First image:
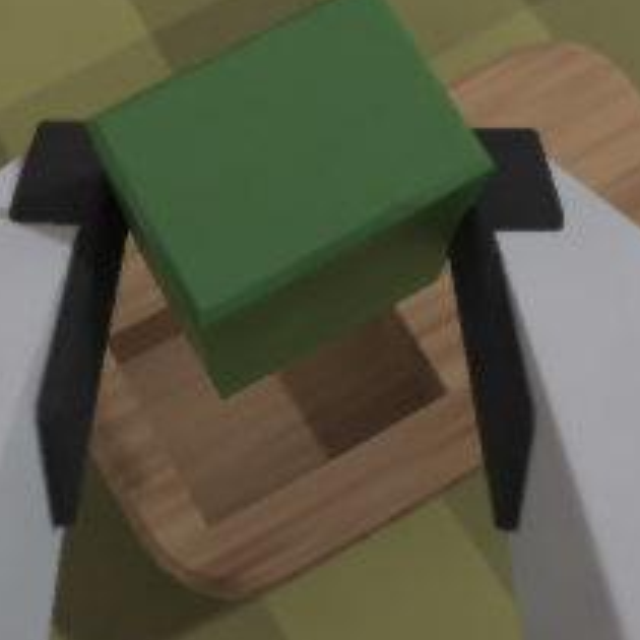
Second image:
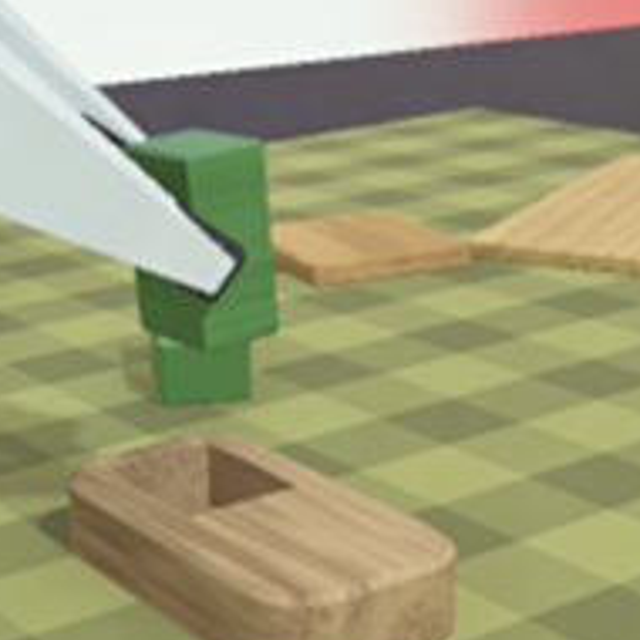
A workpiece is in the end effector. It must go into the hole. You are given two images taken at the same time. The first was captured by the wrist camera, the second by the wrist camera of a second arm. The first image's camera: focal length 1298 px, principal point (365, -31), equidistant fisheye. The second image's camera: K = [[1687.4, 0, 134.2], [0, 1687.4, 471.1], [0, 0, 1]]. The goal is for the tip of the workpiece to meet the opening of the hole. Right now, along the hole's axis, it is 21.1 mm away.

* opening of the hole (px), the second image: (198, 477)

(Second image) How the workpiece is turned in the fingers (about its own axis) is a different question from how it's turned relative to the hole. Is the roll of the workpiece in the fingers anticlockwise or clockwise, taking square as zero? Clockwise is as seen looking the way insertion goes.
anticlockwise
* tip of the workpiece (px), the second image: (209, 332)
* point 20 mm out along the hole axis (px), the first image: (274, 301)

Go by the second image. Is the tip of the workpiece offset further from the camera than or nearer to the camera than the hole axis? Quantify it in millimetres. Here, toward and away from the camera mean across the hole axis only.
nearer, 0.7 mm
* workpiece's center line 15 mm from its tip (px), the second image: (198, 223)

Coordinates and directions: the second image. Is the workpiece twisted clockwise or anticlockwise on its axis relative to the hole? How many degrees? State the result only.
0°
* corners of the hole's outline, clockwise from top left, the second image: (103, 468), (207, 441), (297, 486), (189, 517)
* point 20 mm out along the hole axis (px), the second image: (194, 339)
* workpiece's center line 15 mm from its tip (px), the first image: (287, 203)
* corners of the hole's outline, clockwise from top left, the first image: (103, 338), (338, 215), (450, 392), (208, 528)
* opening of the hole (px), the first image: (275, 367)

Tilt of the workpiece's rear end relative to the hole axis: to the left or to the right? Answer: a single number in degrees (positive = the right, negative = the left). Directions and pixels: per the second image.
-4

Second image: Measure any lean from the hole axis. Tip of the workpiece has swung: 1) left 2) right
2
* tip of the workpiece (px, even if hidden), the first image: (286, 266)
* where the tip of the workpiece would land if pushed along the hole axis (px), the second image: (213, 478)
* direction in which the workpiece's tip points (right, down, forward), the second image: [0.11, 0.93, 0.36]
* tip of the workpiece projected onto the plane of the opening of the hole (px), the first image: (285, 343)

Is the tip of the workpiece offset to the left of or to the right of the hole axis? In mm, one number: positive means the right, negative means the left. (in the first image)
0.8

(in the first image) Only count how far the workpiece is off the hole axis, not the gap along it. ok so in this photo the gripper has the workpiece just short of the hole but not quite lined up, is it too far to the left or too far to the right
too far to the right
